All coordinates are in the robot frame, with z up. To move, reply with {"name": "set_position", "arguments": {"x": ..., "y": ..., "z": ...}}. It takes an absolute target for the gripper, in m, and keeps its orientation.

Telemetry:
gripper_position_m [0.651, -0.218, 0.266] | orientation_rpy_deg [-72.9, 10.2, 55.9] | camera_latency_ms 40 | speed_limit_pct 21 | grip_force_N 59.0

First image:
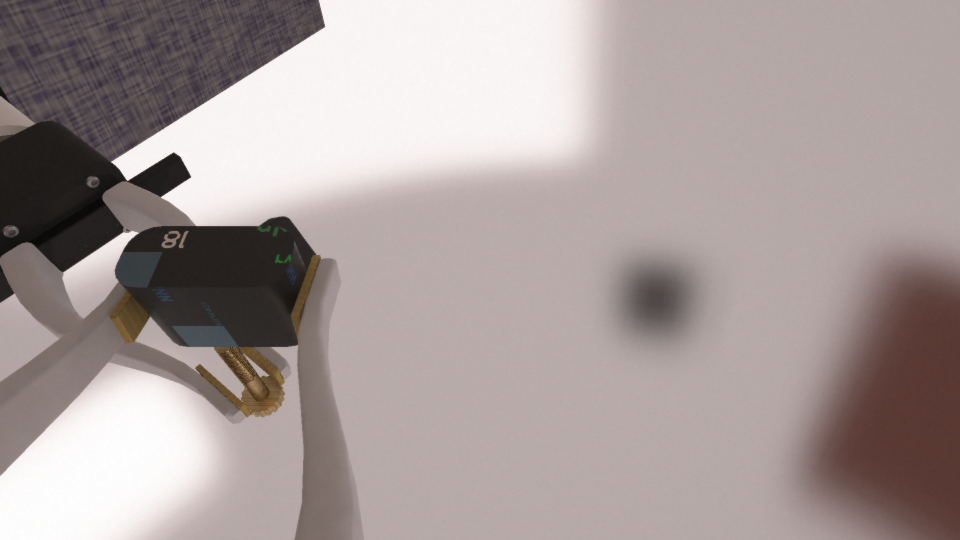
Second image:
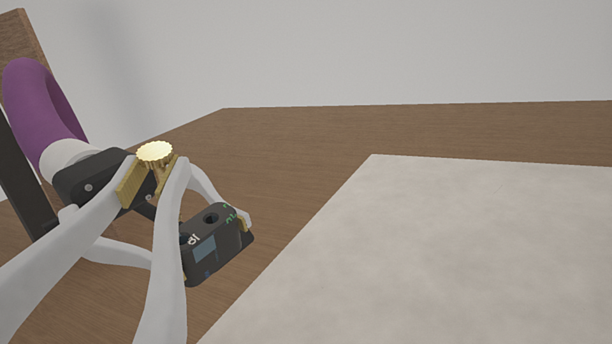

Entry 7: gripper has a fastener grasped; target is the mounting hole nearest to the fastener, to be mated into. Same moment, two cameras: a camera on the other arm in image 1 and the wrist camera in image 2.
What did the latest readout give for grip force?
59.0 N
